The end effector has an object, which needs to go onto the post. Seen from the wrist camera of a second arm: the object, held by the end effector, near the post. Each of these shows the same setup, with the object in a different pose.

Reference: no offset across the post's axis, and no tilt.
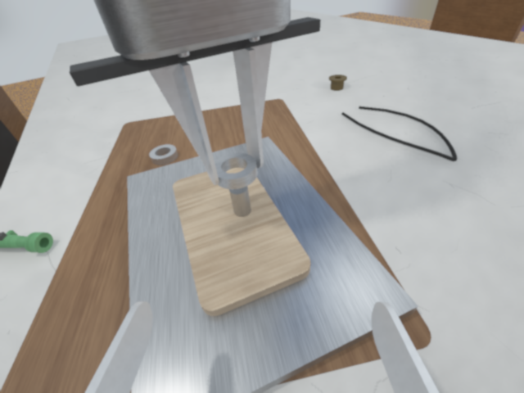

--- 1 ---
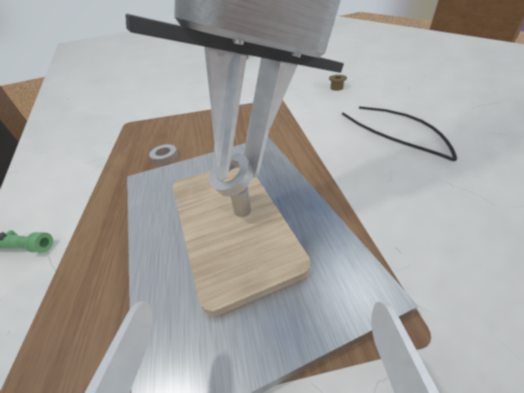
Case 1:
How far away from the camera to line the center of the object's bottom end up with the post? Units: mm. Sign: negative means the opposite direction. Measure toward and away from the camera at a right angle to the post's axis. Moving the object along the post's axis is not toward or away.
1
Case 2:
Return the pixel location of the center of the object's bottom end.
(234,178)
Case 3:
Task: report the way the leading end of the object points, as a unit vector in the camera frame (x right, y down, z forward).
[0.41, 0.51, 0.76]

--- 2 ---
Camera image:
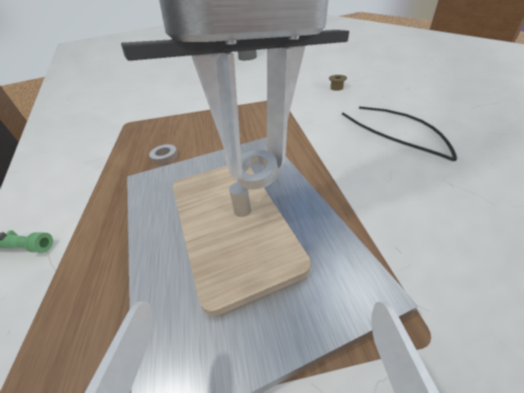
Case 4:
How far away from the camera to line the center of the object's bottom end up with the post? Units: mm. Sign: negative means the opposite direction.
-1
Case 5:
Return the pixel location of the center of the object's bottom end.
(257,173)
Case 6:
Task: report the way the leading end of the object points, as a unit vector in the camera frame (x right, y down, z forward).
[0.17, 0.62, 0.76]

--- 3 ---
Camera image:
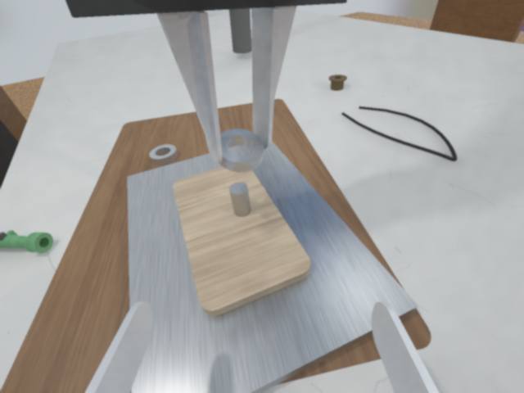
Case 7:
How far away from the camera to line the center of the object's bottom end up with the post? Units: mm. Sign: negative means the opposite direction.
3
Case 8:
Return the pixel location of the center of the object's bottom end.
(239,155)
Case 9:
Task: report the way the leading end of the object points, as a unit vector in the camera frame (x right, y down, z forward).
[-0.15, 0.59, 0.80]

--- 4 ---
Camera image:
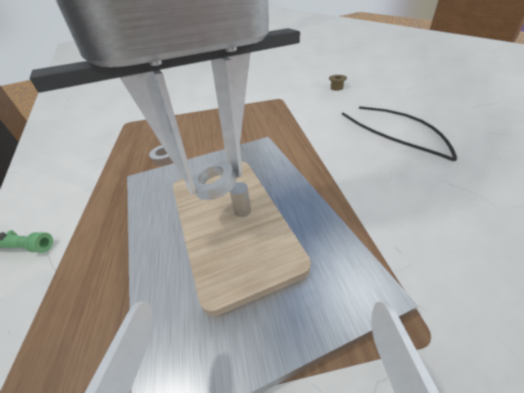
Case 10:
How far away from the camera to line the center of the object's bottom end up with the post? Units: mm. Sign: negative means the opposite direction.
4
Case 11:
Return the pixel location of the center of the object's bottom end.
(215,184)
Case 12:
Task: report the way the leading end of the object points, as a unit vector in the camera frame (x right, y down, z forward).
[0.25, 0.69, 0.68]

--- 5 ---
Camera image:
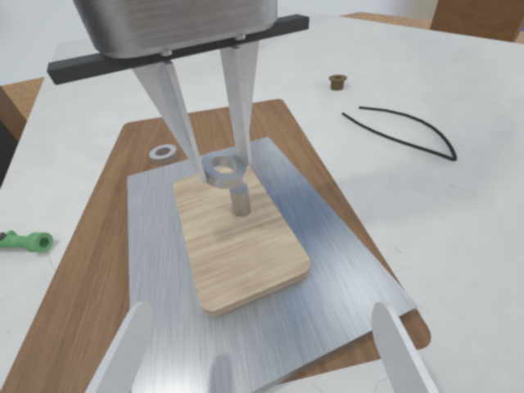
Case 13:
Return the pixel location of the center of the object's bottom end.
(222,174)
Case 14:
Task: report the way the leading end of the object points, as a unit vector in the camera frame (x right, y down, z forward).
[-0.24, 0.70, 0.68]

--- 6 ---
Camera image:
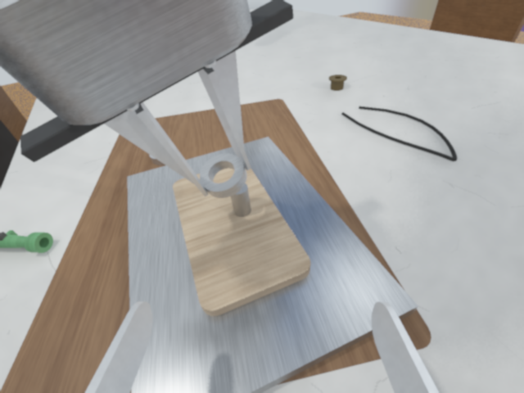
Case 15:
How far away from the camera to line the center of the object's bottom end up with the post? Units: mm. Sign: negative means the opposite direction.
3
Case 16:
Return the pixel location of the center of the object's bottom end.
(225,179)
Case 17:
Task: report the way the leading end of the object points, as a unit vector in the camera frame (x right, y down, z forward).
[0.20, 0.49, 0.85]

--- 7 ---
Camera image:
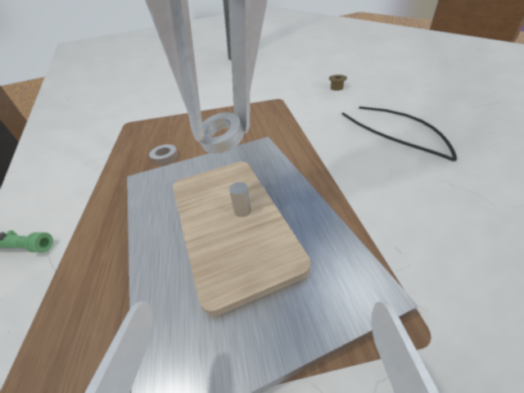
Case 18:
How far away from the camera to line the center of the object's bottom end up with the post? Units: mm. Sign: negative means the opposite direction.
-14
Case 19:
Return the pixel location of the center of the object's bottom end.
(222,137)
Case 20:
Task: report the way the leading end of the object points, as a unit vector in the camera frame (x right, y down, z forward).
[0.25, 0.56, 0.79]
